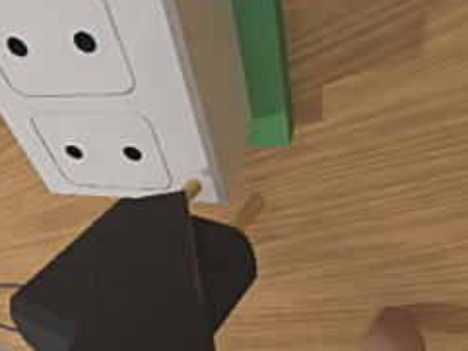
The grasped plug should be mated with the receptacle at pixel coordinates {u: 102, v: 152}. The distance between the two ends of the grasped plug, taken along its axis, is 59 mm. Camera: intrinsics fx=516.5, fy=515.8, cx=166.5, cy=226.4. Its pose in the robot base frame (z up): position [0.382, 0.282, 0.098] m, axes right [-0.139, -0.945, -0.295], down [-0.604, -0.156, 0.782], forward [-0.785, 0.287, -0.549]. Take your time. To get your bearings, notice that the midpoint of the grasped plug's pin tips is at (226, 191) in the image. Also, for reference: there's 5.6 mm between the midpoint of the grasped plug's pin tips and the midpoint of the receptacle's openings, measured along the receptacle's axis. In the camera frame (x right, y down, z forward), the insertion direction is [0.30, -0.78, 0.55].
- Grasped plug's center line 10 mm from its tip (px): (206, 213)
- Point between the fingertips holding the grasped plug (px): (167, 247)
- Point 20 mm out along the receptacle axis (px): (74, 206)
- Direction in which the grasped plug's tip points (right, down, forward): [0.58, -0.59, 0.56]
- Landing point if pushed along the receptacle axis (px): (231, 175)
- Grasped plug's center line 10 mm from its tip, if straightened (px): (217, 221)
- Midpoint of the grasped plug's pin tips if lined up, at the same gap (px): (95, 166)
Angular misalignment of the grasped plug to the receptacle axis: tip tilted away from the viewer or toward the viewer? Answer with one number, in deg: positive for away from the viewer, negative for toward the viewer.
2
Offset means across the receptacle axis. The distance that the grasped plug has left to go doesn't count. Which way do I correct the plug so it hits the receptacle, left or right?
left
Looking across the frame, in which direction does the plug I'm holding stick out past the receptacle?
To the right.
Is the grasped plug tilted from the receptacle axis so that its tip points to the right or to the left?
Right
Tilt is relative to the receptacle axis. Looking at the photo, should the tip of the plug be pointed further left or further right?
It should be pointed further left.
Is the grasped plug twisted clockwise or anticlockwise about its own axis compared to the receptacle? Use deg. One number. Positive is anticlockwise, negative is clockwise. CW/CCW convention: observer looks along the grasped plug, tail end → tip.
2
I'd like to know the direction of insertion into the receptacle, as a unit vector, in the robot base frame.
[0.00, 0.00, -1.00]
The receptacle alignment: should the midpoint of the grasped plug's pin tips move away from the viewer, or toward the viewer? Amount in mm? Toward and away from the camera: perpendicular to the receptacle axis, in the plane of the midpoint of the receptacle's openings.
Away, 12 mm
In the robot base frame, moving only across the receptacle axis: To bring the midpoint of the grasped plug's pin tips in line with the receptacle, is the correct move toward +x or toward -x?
+x
